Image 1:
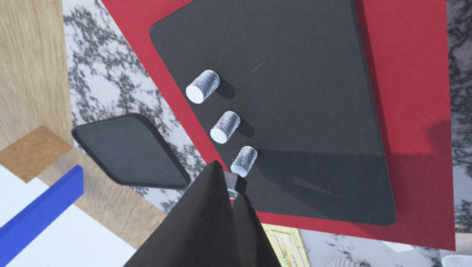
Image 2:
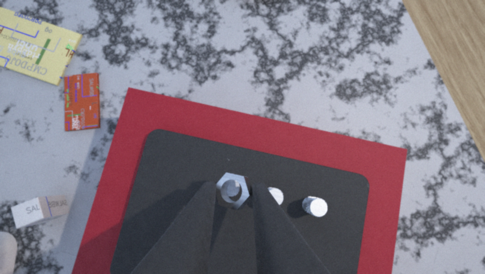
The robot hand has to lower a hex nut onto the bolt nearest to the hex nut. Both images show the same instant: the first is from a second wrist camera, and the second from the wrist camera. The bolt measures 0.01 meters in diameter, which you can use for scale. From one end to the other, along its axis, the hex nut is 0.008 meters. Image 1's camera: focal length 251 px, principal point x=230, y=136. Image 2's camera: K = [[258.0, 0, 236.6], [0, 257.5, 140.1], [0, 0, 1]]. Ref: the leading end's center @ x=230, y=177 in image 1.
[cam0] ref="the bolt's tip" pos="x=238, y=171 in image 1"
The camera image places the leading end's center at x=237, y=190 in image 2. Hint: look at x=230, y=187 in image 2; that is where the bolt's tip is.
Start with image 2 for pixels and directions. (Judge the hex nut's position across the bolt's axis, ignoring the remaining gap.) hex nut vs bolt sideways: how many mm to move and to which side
3.2 mm, left
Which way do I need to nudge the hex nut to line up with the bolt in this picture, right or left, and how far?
Left, 3.2 mm
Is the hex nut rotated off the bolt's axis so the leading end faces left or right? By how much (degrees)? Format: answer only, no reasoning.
20° right
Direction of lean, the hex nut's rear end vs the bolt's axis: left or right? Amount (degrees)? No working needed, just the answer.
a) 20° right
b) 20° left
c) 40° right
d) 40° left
b
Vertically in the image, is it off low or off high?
Low
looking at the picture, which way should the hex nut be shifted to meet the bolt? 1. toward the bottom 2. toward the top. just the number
2
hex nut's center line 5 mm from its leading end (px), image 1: x=227, y=186
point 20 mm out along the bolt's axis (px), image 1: x=221, y=199
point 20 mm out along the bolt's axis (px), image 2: x=230, y=188
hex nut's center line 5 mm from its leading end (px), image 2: x=233, y=190
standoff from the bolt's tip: 8.3 mm
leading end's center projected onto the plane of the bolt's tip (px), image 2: x=236, y=190
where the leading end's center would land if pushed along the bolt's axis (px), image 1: x=236, y=166
